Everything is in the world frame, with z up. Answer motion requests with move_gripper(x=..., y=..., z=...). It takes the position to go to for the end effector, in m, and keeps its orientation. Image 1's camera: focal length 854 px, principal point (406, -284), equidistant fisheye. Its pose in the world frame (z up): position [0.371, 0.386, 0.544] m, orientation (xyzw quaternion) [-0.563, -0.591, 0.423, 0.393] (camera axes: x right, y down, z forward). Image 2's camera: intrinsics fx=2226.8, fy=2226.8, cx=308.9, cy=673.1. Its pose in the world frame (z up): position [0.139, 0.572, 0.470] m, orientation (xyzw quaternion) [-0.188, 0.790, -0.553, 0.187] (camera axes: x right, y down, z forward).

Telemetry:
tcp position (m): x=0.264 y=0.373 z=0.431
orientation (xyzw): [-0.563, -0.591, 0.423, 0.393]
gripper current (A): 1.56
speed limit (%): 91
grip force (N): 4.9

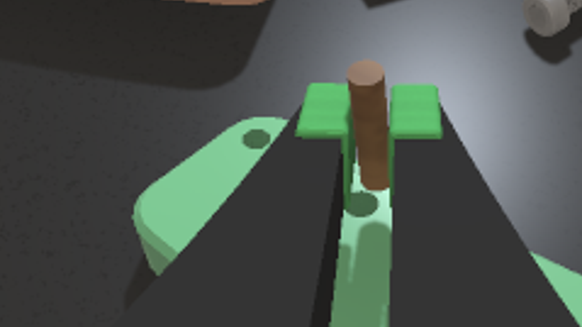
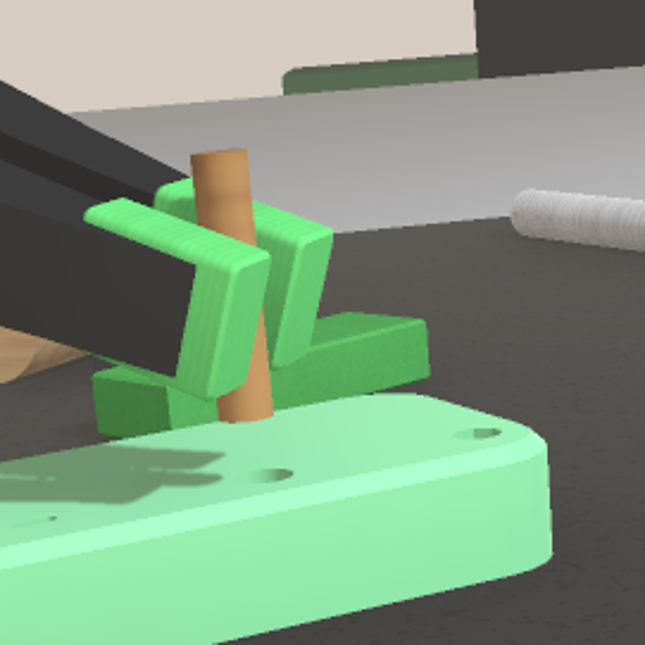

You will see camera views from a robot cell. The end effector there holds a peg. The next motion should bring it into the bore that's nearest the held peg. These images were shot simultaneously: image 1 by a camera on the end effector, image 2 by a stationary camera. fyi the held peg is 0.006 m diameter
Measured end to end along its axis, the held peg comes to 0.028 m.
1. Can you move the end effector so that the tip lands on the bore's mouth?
move_gripper(x=0.264, y=0.370, z=0.424)
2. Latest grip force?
4.9 N
